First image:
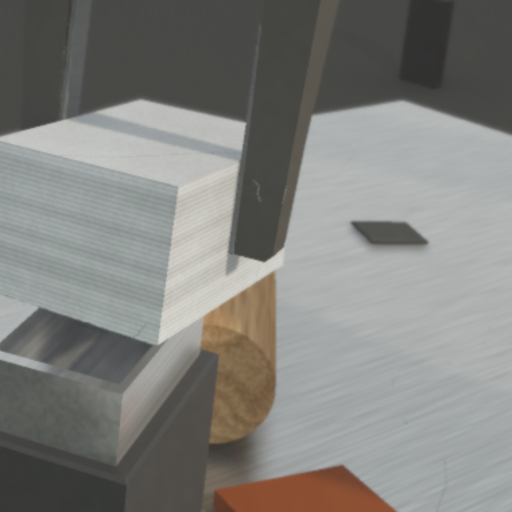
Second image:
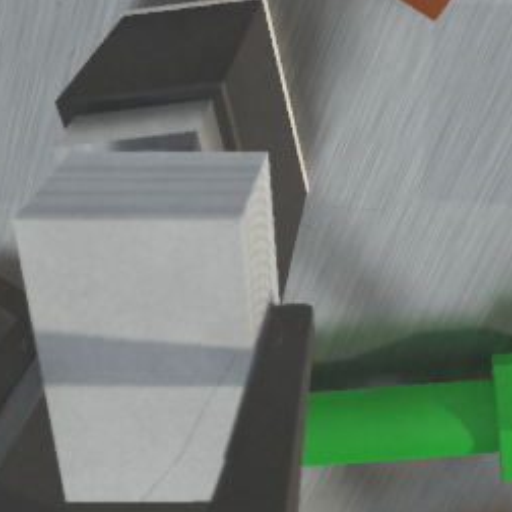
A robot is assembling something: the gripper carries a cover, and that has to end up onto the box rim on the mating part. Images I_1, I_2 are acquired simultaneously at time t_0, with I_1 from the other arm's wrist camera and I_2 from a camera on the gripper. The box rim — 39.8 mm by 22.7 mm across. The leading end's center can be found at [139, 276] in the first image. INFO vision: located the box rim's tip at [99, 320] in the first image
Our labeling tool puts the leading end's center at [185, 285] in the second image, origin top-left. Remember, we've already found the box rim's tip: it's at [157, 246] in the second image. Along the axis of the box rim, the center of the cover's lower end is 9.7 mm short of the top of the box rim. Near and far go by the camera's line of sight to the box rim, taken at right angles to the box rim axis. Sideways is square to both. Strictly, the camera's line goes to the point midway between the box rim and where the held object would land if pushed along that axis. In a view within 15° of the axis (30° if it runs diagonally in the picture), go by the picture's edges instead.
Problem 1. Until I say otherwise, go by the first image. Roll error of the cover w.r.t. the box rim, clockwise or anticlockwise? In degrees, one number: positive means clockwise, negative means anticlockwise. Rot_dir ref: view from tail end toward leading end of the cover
8
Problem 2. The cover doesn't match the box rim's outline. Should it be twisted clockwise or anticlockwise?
anticlockwise
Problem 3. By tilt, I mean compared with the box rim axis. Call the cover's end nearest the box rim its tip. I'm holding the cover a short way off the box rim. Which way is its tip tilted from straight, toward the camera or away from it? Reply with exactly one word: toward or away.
toward
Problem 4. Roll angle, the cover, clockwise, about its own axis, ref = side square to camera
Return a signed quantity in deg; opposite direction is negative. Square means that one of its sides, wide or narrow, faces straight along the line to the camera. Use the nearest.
25
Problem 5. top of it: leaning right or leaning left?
right
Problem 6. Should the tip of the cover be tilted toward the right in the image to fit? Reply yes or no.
yes
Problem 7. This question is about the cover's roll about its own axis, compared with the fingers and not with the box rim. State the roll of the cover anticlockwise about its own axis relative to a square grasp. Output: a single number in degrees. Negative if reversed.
-1
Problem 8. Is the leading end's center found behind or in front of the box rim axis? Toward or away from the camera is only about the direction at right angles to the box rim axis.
in front
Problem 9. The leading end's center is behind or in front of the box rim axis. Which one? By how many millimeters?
3.7 mm in front
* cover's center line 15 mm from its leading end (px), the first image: [151, 180]
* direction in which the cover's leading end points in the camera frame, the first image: [-0.11, 0.98, 0.17]
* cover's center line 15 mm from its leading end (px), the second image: [160, 341]
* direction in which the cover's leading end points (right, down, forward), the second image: [-0.02, -0.39, 0.92]
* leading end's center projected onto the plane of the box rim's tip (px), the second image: [198, 251]
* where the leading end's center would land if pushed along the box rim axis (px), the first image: [133, 335]
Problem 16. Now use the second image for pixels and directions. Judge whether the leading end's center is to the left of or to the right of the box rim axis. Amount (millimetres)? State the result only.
6.3 mm right
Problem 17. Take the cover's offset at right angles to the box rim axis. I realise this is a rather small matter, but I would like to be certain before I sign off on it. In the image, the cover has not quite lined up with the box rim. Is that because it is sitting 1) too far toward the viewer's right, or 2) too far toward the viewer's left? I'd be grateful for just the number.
1
